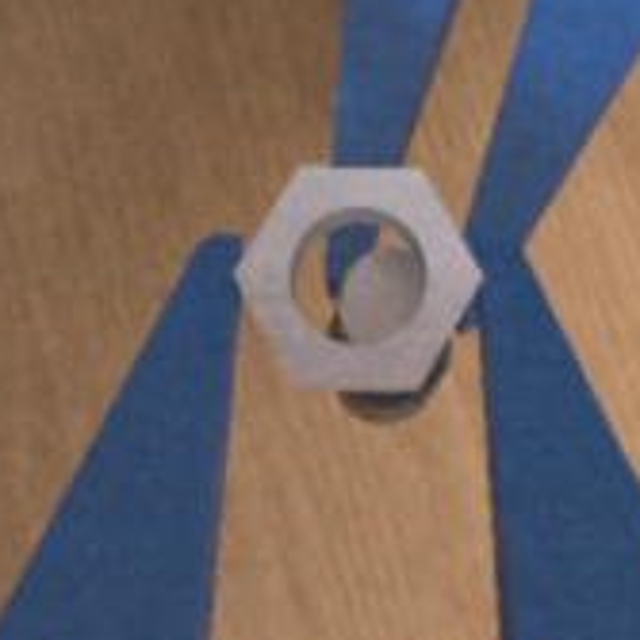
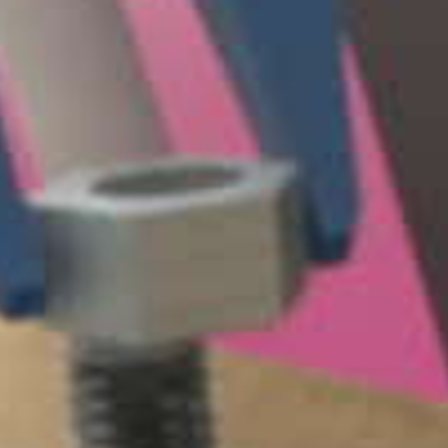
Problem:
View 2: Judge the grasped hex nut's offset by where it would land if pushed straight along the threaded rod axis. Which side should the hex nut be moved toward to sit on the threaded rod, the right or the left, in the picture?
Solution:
left
